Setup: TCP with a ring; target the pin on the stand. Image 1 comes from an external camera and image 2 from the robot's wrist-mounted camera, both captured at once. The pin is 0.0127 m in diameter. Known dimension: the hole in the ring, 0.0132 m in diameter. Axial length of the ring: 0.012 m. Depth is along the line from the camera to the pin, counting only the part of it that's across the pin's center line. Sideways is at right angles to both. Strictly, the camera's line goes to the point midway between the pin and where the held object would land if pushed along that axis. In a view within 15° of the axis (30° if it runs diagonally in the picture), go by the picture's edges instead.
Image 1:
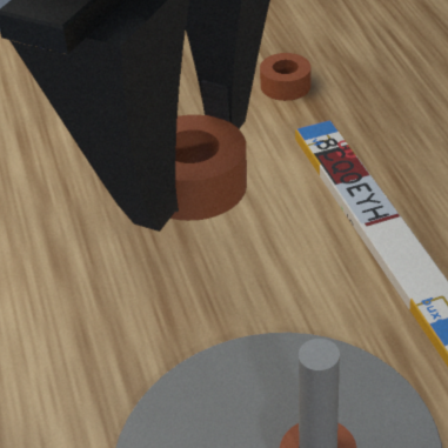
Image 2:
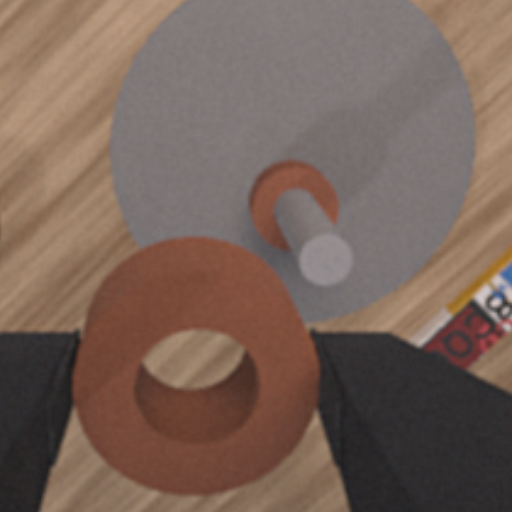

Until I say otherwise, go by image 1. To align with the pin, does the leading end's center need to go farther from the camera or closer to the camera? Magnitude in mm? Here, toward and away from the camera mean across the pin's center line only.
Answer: farther, 21.4 mm
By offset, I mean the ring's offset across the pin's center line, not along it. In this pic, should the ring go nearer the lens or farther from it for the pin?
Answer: Farther
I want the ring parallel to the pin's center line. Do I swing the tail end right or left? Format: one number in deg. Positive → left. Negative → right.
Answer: 1
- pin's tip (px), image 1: (319, 354)
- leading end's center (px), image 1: (193, 186)
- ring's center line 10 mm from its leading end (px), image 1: (191, 153)
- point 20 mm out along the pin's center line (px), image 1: (319, 308)
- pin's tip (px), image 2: (326, 260)
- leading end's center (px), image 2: (191, 338)
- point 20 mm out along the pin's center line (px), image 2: (344, 289)
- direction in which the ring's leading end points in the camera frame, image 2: [-0.06, -0.24, 0.97]
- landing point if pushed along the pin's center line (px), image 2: (183, 181)
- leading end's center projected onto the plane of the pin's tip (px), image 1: (211, 418)
